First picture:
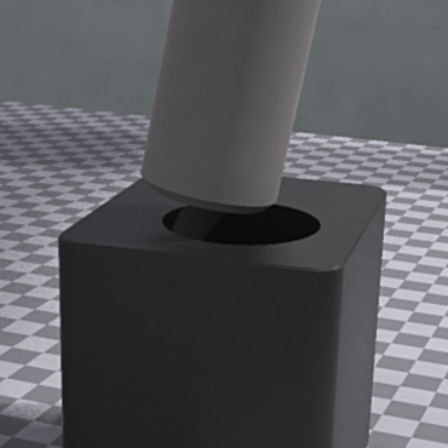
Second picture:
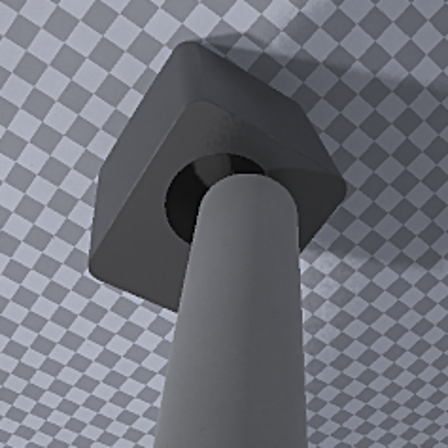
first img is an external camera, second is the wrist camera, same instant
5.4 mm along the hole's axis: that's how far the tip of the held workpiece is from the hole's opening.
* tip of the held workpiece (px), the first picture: (206, 196)
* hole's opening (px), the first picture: (241, 221)
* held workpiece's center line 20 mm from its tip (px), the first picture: (227, 93)
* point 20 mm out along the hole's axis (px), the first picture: (244, 119)
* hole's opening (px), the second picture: (220, 204)
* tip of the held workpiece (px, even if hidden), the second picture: (248, 214)
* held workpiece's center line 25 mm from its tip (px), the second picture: (244, 265)
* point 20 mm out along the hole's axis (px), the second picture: (229, 242)
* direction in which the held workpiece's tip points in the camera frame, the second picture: [-0.02, -0.59, 0.80]
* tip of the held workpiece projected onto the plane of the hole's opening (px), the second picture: (245, 204)
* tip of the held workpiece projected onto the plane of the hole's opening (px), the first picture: (206, 223)

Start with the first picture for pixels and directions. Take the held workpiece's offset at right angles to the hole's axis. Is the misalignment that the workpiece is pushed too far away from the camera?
No

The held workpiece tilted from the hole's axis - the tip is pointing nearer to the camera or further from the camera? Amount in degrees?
nearer, 3 degrees

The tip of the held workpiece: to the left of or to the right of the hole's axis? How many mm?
left, 6.8 mm

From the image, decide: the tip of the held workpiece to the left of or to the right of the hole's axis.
left

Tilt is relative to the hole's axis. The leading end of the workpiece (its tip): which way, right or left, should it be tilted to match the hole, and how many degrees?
Right, 10°

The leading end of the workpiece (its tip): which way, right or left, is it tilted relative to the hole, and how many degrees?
Left, 10°

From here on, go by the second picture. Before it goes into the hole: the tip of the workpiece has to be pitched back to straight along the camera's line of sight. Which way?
Toward the lens

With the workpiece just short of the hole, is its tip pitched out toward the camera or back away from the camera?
Back away from the camera

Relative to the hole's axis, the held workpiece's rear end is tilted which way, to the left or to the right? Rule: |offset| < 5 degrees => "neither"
left

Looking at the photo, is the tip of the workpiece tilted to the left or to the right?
To the right.
